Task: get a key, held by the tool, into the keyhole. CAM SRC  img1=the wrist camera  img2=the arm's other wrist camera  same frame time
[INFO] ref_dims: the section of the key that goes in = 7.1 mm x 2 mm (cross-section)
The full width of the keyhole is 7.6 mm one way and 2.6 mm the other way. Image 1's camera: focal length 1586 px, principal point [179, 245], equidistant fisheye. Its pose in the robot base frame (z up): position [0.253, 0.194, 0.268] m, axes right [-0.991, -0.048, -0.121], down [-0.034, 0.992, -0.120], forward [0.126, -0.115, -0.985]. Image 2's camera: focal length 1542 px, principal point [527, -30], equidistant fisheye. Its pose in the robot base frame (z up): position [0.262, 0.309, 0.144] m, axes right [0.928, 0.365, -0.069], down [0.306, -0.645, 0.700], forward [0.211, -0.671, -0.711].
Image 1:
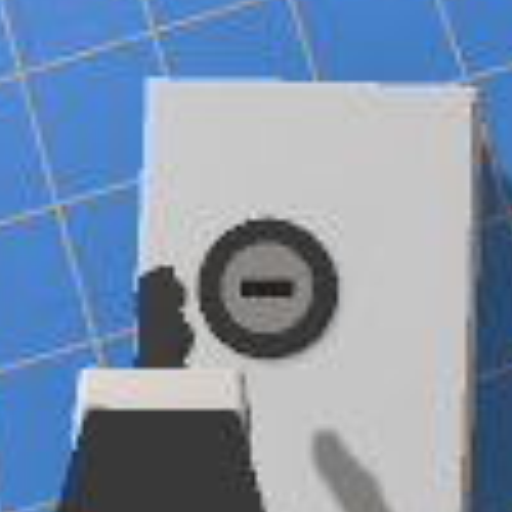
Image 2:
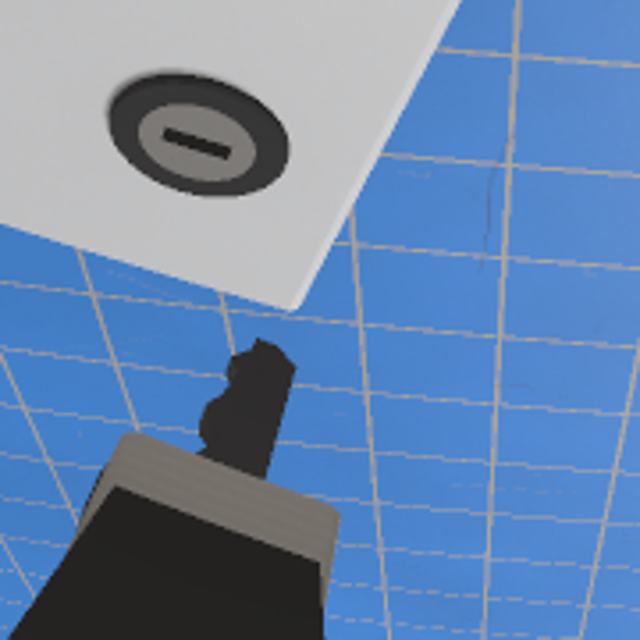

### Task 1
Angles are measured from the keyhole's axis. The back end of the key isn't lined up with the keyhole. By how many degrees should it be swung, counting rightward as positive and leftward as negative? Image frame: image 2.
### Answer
+5°

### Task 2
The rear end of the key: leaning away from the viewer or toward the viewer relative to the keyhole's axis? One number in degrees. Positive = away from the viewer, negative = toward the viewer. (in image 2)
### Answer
-34
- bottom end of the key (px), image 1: [165, 273]
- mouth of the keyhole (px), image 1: [266, 287]
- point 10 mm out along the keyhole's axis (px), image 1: [262, 281]
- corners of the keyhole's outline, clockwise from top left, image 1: [240, 278], [294, 280], [293, 297], [239, 295]
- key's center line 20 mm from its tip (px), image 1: [164, 351]
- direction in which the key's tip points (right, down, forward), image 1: [0.00, -0.44, 0.90]
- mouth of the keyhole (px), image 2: [196, 143]
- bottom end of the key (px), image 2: [264, 349]
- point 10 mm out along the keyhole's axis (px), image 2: [177, 217]
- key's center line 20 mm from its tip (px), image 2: [232, 443]
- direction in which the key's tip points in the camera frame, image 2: [-0.02, -0.19, 0.98]
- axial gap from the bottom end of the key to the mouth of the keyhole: 22.9 mm
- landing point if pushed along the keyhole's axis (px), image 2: [300, 171]
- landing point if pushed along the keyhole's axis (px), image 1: [185, 289]

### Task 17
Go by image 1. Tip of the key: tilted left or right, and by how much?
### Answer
Left by 6°

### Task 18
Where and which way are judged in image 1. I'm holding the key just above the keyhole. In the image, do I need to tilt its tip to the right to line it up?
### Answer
Yes

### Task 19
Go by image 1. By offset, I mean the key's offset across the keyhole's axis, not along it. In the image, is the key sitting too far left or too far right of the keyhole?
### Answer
Left
